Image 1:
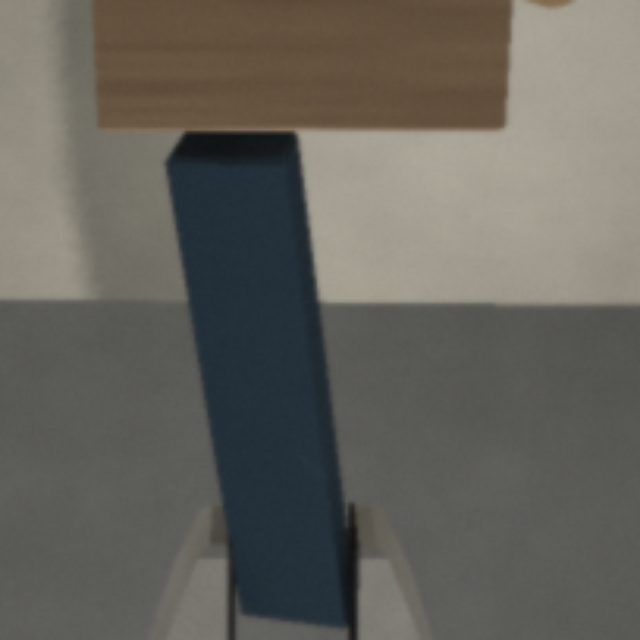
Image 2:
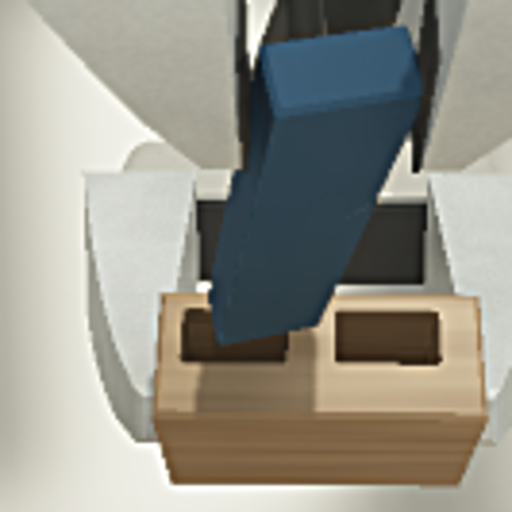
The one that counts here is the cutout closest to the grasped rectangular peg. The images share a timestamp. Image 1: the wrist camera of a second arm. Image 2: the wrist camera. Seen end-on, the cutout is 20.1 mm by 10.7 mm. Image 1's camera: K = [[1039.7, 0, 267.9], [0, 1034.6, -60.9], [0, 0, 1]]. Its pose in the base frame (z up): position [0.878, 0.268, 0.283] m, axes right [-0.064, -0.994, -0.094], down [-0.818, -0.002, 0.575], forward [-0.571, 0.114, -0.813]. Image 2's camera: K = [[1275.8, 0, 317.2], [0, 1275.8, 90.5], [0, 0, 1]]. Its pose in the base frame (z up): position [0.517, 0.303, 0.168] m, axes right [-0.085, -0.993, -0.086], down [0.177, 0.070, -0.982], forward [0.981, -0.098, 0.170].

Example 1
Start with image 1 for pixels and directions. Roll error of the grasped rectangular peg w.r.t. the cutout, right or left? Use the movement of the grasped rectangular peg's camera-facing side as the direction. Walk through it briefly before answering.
Across its tip, its midline runs from [177, 143] to [287, 144]
Matched to the cutout, that would run from [174, 150] to [288, 137]
So it's rolled about 14° left
Answer: left
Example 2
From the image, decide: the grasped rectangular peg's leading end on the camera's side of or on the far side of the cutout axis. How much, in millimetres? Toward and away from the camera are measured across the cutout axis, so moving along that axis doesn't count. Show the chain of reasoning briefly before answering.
Image 1: tip at [231, 143], cutout at [198, 110]
Image 2: tip at [263, 311], cutout at [234, 336]
Let g be the gap along the axis, d the offset away from image 1's camera, and s the offset to the right in image 1
s ≈ 5.2 mm
In image 1 it looks 5.3 mm out along the axis: 0.92 g - 0.39 d + 0.01 s = 5.3
In image 2 it looks 4.0 mm out along the axis: 0.36 g - 0.92 d - 0.16 s = 4.0
Solving: g = 4.2 mm, d = -3.6 mm
Answer: camera's side, 3.6 mm
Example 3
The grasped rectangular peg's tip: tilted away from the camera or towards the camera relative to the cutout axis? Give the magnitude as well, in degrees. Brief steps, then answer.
Tip at [231, 143]
50 mm back along its center line: [269, 402]
If it were straight, that would be at [234, 417]
The difference has a component of 10.9 px away from the camera
At about 3.96 px/mm, that's 10.9 / 3.96 = 2.8 mm
Its rear end leans asin(2.8 / 50) = 3° that way, so its tip points towards the camera
Answer: towards, 3°
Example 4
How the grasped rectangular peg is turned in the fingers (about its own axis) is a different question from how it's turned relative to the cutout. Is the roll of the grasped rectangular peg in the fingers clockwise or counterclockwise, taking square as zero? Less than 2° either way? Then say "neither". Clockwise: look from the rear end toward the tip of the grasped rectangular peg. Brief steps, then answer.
Across its tip, its midline runs from [177, 143] to [287, 144]
Square in the fingers, that would run from [174, 150] to [288, 137]
So it's rolled about 14° counterclockwise
Answer: counterclockwise
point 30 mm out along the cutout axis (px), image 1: [201, 278]
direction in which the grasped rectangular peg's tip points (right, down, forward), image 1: [-0.12, -0.95, -0.29]
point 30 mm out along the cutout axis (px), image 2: [228, 271]
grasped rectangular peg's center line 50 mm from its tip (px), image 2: [297, 207]
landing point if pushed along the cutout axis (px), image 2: [263, 319]
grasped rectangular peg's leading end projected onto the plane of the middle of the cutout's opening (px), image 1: [231, 119]
